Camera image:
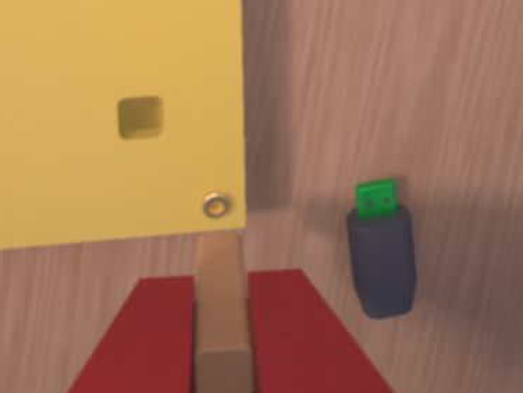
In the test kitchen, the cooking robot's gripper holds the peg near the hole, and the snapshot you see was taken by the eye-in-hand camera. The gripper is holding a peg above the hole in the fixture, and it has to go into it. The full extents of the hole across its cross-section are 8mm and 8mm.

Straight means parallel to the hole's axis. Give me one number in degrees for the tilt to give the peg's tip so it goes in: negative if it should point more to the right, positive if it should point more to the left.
+4°
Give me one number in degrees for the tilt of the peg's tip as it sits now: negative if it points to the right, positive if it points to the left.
-4°
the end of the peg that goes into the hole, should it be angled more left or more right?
left
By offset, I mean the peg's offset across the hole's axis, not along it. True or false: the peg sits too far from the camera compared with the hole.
True
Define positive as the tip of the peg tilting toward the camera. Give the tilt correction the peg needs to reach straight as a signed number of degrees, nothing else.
5
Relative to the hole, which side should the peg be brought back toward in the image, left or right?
Left
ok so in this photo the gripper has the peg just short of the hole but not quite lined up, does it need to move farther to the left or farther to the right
farther to the left
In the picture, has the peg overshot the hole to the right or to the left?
It has overshot to the right.
